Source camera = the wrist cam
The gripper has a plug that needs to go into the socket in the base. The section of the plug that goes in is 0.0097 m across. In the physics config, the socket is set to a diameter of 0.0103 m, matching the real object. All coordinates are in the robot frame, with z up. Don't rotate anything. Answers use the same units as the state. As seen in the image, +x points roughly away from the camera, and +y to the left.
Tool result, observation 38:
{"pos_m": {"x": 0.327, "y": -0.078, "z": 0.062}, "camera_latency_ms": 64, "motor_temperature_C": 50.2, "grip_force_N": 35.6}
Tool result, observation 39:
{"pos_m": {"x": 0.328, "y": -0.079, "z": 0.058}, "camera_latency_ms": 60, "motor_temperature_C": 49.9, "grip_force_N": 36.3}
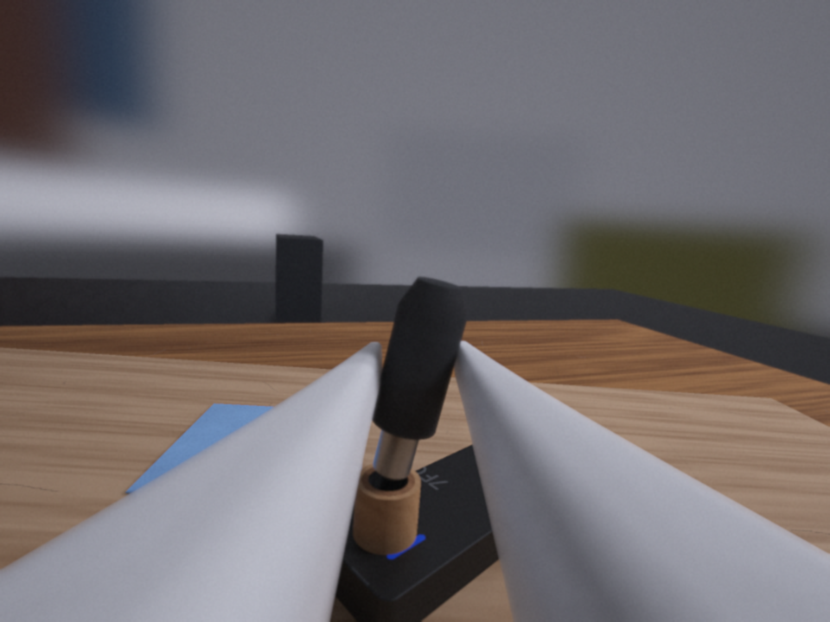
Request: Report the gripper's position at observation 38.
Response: {"x": 0.327, "y": -0.078, "z": 0.062}
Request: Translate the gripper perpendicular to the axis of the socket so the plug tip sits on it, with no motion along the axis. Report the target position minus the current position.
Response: {"x": 0.001, "y": 0.000, "z": 0.000}
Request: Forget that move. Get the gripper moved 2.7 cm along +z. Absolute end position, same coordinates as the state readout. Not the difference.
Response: {"x": 0.328, "y": -0.079, "z": 0.085}
